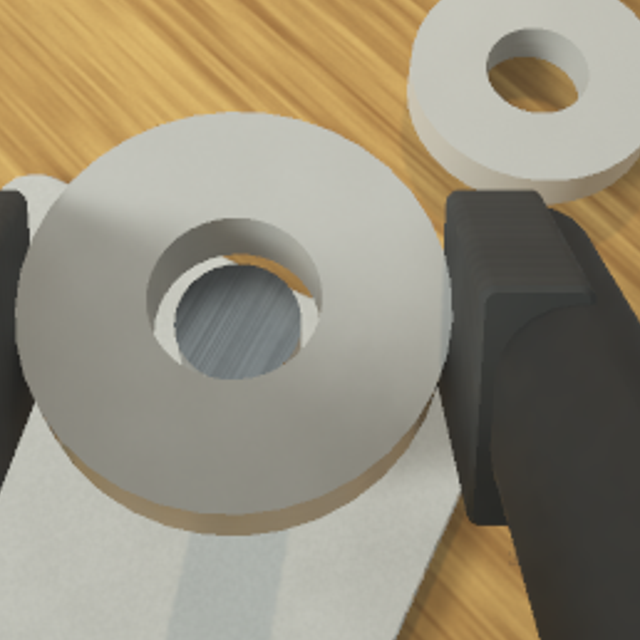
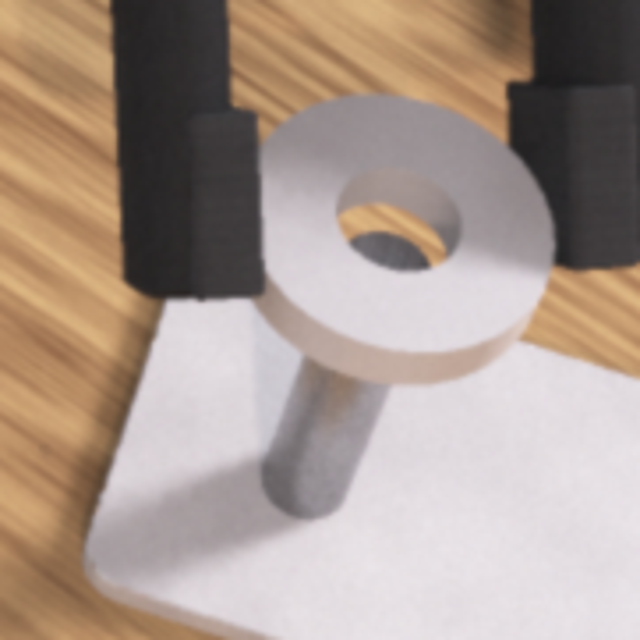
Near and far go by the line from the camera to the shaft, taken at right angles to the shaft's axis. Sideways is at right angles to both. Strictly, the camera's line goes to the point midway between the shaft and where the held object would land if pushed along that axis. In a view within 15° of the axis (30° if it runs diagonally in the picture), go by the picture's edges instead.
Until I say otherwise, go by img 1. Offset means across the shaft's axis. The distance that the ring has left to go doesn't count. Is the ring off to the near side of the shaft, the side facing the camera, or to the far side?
near
